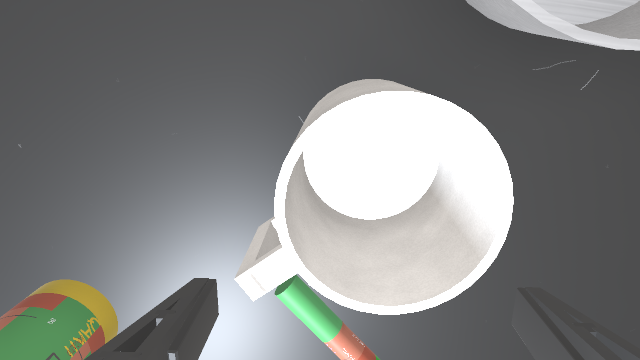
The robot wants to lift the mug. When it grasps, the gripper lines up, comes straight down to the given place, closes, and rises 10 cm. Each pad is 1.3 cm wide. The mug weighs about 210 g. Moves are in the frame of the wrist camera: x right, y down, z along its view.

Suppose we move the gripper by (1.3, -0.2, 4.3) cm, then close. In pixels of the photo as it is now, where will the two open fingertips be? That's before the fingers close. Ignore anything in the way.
(275, 261) and (495, 267)

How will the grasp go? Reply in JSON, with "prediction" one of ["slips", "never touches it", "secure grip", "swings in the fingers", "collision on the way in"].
{"prediction": "collision on the way in"}

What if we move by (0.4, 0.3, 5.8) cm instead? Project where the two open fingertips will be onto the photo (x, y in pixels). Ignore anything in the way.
(258, 266) and (459, 271)

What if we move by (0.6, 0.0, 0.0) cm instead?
(237, 296) and (533, 305)

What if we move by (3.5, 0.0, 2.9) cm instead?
(330, 274) and (571, 281)

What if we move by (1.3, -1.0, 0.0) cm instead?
(260, 265) and (556, 273)

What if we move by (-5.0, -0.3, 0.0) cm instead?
(55, 288) and (346, 296)
